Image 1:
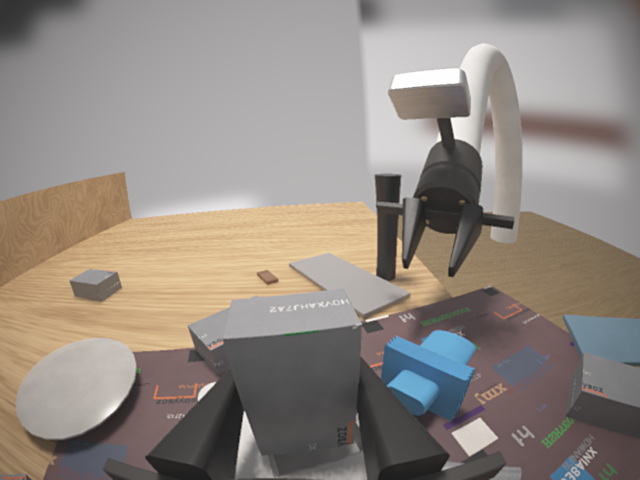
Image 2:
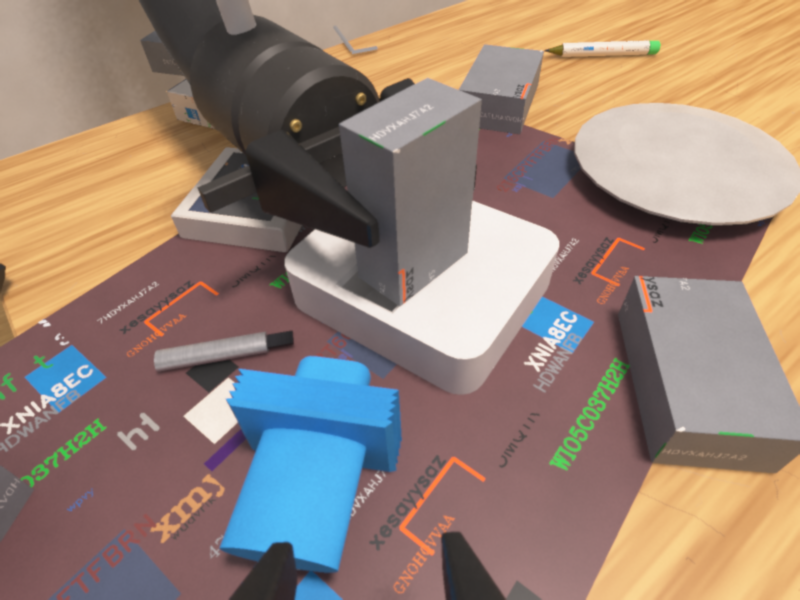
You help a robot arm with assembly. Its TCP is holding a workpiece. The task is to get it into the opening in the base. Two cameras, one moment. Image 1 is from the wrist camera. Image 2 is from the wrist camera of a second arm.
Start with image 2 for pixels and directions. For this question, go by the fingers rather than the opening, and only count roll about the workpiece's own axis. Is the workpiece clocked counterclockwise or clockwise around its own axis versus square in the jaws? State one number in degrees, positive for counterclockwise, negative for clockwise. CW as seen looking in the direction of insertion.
7

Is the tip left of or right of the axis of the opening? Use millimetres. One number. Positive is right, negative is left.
8.0

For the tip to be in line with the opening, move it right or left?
Left

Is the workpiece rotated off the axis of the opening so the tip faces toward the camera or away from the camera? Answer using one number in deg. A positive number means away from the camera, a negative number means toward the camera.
0

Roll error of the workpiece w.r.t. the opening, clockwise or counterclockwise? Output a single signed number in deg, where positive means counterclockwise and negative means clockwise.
-10

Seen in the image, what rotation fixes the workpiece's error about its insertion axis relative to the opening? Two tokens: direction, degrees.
anticlockwise 10

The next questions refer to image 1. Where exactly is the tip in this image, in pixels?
[304, 430]

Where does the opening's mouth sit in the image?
[316, 439]

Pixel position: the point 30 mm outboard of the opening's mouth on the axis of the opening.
[313, 403]

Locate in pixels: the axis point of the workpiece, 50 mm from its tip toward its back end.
[295, 362]

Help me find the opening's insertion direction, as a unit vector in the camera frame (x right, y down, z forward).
[0.05, 0.95, 0.31]

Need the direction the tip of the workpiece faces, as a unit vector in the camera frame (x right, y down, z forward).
[0.05, 0.95, 0.31]

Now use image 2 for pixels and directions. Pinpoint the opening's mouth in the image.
[396, 264]

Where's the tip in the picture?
[414, 265]

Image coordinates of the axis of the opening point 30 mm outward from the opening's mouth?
[393, 211]

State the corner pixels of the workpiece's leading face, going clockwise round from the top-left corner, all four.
[358, 277], [426, 228], [467, 253], [400, 307]

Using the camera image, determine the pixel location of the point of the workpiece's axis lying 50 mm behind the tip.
[412, 170]

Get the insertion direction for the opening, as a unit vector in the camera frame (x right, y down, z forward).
[0.03, 0.67, 0.75]

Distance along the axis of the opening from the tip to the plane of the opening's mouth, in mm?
0.2 mm

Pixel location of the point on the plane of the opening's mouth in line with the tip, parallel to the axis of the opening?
[414, 265]

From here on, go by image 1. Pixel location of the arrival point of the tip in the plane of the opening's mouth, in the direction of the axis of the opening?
[304, 431]
